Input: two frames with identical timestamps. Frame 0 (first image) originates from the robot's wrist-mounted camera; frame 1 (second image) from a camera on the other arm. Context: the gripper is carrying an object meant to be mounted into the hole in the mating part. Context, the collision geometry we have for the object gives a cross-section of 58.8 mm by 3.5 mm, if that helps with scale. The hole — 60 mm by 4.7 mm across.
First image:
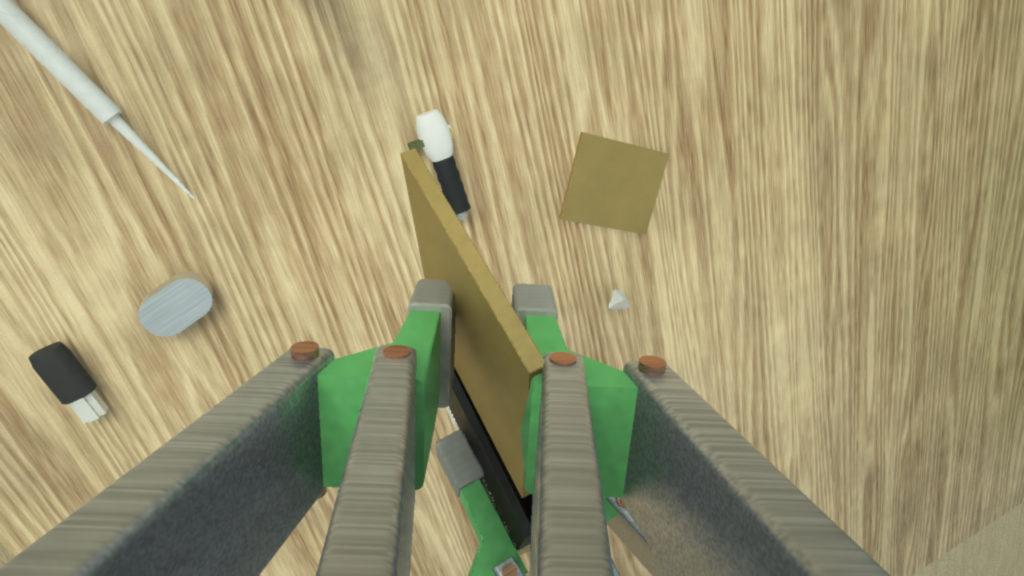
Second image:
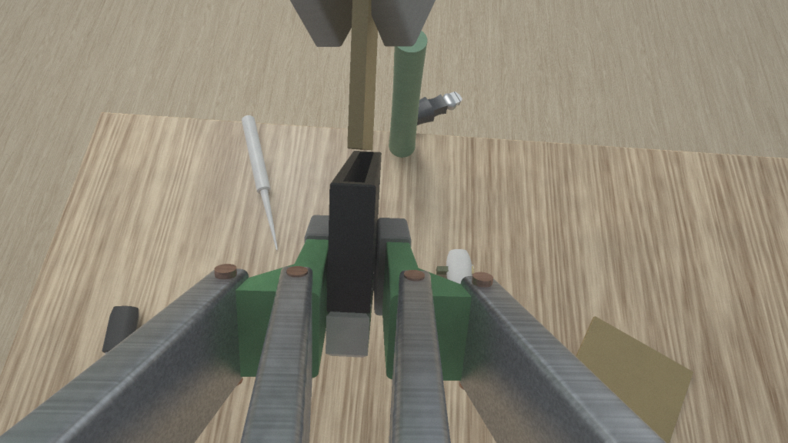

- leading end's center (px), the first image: (479,402)
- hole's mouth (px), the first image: (487,420)
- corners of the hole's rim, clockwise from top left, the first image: (437,338), (451,332), (545,515), (529,523)
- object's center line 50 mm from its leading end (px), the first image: (470,307)
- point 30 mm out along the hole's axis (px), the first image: (490,384)
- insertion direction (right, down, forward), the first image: [-0.05, 0.49, 0.87]
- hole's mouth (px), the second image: (361,163)
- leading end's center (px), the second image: (362,149)
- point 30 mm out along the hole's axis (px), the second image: (366,50)
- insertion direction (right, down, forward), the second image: [-0.06, 0.97, 0.25]
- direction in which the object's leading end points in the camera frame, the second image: [-0.05, 0.99, 0.14]
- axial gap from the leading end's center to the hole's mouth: 3.4 mm
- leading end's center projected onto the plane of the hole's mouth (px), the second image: (362,161)
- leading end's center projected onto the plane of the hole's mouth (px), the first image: (479,406)
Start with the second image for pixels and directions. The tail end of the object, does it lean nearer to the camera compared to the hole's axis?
no
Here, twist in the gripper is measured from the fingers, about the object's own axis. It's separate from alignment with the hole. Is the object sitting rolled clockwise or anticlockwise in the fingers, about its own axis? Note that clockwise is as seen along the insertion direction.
anticlockwise
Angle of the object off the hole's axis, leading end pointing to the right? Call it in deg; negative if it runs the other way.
0
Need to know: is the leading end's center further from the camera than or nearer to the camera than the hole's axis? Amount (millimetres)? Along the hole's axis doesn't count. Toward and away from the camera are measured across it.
further, 4.9 mm
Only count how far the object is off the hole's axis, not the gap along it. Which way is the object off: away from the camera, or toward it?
away
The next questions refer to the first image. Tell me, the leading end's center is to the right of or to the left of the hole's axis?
left
